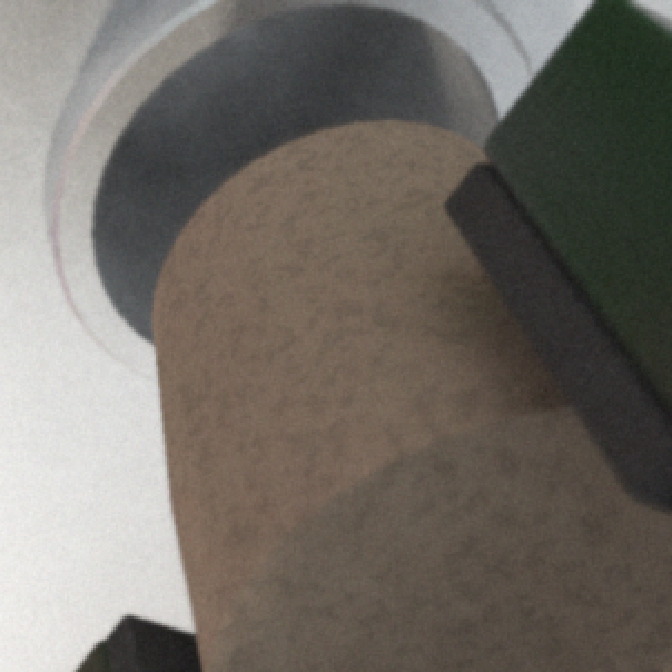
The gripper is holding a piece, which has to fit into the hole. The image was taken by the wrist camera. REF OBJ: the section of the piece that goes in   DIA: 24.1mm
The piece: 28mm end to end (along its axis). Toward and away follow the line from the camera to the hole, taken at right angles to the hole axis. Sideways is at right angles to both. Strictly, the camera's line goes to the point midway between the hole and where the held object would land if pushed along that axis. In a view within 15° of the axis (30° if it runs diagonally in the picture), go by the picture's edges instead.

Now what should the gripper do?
It's lined up and straight, so push it straight in.

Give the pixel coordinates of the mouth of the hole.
(292, 206)

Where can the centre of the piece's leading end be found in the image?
(336, 294)

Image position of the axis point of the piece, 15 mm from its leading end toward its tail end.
(414, 455)

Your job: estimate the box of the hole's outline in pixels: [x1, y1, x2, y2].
[93, 4, 501, 372]

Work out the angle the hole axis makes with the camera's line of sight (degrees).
33°

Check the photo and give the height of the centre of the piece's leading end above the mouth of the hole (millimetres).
10.3 mm

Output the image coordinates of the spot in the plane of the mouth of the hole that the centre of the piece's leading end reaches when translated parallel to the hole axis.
(292, 206)

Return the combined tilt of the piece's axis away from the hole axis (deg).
0°
